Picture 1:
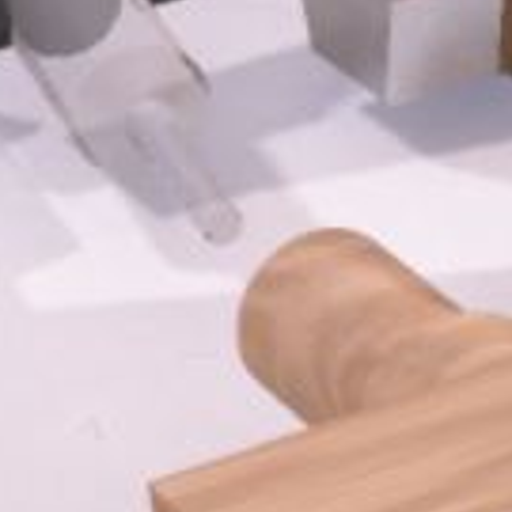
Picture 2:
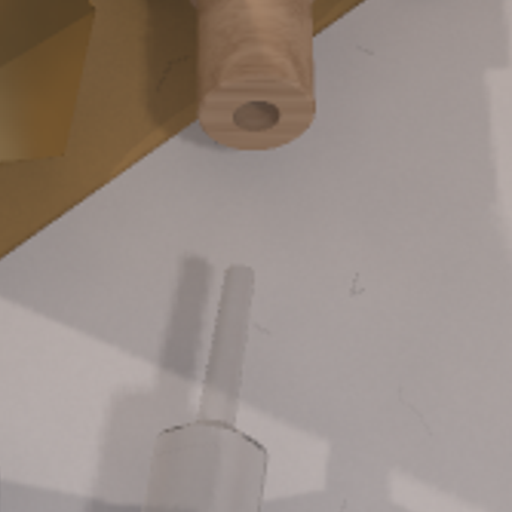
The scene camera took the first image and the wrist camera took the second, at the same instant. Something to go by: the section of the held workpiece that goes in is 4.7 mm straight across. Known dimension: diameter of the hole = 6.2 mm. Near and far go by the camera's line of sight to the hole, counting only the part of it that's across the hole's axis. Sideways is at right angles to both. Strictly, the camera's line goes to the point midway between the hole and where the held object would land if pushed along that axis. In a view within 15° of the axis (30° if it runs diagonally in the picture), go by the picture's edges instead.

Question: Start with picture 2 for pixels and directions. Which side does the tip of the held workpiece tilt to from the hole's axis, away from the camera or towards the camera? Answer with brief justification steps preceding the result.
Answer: If it were straight, the held workpiece would be seen about 59° from end-on
It's seen about 57° from end-on
Its rear end leans 59 - 57 = 2° towards the camera, so its tip points away from the camera
Answer: Away

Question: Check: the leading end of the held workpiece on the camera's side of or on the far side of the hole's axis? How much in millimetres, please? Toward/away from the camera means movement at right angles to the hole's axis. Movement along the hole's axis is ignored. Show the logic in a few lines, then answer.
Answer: Picture 2: tip at (240, 273), hole at (256, 116)
Picture 1: tip at (223, 226), hole at (316, 310)
Let g be the gap along the axis, d the offset away from picture 2's camera, and s the offset to the right in picture 2
s ≈ -2.4 mm
In picture 2 it looks 18.7 mm out along the axis: 0.79 g + 0.61 d + 0.01 s = 18.7
In picture 1 it looks 11.1 mm out along the axis: 0.61 g - 0.59 d + 0.53 s = 11.1
Solving: g = 22.2 mm, d = 2.0 mm
Answer: Far side, 2.0 mm
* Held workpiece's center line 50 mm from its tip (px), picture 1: (68, 8)
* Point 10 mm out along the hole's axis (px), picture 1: (261, 265)
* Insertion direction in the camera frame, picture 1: [0.45, 0.37, -0.81]
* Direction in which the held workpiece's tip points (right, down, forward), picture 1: [0.31, 0.44, -0.84]
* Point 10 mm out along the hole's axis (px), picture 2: (257, 181)
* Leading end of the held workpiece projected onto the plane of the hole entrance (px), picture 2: (238, 126)
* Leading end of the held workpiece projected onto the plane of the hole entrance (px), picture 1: (341, 325)

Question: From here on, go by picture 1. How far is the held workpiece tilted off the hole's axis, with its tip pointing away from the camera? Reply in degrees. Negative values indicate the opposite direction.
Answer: -4

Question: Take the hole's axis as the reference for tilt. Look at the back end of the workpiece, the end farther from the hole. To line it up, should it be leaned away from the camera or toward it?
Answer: Toward it
